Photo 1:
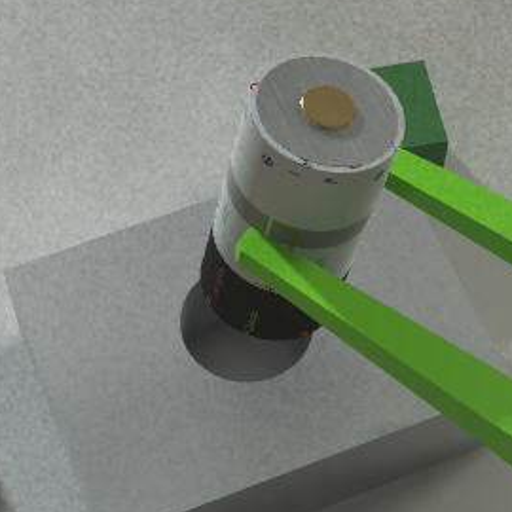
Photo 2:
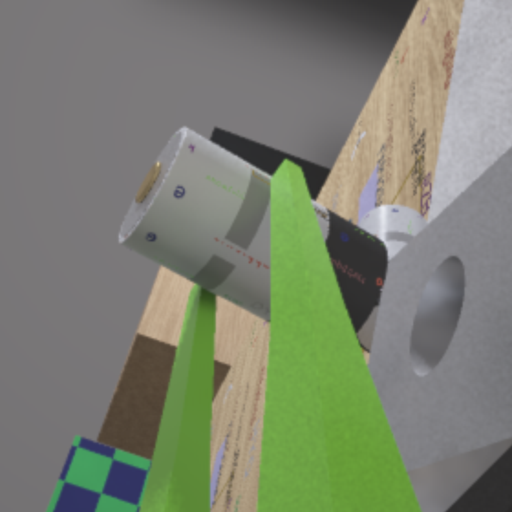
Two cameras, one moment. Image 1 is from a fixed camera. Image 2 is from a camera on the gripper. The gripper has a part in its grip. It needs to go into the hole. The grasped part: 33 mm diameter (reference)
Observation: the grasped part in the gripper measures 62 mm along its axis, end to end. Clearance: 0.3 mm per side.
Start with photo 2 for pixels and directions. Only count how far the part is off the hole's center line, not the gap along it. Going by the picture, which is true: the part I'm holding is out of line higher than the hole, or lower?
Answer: lower

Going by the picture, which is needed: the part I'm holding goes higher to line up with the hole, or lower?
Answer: higher

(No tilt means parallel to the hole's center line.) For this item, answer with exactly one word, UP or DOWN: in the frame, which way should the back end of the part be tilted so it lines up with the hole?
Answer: DOWN

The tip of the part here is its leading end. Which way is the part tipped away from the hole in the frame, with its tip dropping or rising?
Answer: dropping

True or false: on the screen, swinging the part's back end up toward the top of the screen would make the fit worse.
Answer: True

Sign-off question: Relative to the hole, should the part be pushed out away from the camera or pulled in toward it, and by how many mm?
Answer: Out away from the camera, 5.1 mm

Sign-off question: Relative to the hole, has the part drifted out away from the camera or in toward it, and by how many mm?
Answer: In toward the camera, 5.1 mm

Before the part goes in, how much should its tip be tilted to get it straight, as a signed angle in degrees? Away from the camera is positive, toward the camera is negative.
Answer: -10°

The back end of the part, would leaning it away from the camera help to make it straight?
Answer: Yes

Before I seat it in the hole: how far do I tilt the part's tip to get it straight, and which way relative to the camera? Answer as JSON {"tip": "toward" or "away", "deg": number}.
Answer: {"tip": "toward", "deg": 10}
